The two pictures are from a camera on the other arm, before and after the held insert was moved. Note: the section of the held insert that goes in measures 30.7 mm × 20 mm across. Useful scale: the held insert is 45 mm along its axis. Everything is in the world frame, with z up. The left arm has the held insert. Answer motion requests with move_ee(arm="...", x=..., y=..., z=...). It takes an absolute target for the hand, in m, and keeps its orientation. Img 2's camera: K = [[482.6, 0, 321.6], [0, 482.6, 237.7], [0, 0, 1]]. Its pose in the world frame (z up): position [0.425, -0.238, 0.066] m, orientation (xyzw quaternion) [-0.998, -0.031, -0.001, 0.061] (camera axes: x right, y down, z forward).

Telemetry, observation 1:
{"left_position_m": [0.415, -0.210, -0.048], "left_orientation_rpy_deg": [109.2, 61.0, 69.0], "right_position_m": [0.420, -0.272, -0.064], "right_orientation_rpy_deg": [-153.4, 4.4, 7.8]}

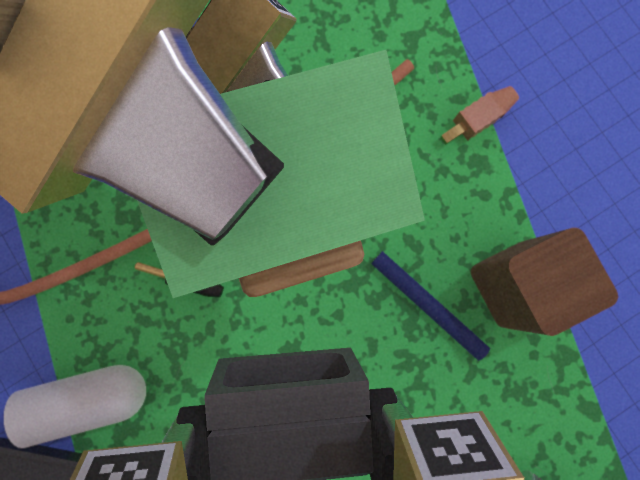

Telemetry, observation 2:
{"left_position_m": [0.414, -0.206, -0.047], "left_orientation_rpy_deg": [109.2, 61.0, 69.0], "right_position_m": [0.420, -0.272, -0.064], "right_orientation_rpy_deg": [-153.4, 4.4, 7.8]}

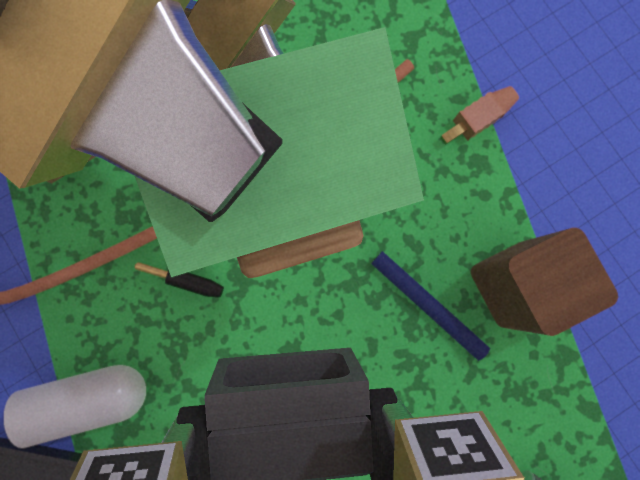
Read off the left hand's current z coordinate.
-0.047 m
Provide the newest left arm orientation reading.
[109.2, 61.0, 69.0]
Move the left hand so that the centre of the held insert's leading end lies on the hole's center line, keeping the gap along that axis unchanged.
move_ee(arm="left", x=0.408, y=-0.206, z=-0.048)
